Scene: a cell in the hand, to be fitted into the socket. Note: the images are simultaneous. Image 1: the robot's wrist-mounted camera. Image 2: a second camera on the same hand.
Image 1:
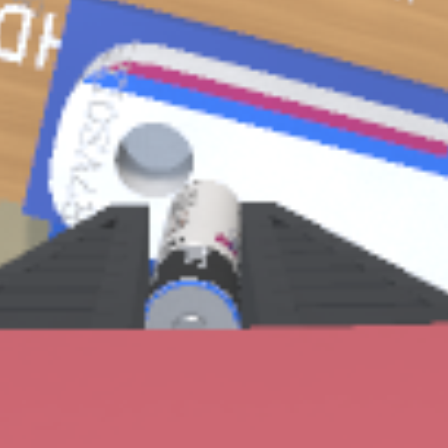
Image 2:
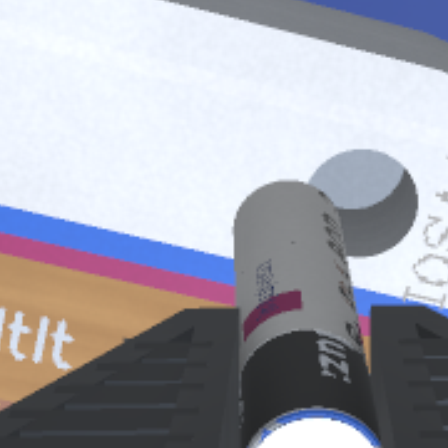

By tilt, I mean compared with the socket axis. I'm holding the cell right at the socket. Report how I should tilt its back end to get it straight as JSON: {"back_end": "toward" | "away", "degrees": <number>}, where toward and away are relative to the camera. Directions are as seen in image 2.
{"back_end": "toward", "degrees": 3}
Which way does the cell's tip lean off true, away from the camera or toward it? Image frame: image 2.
Toward
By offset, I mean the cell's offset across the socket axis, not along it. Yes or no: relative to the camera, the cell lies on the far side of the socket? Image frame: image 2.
No
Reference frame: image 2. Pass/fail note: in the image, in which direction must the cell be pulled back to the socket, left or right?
Right
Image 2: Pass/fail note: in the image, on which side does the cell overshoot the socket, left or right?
Left
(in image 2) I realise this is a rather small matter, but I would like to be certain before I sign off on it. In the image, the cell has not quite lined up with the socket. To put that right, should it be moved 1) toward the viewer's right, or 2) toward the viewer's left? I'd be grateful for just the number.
1
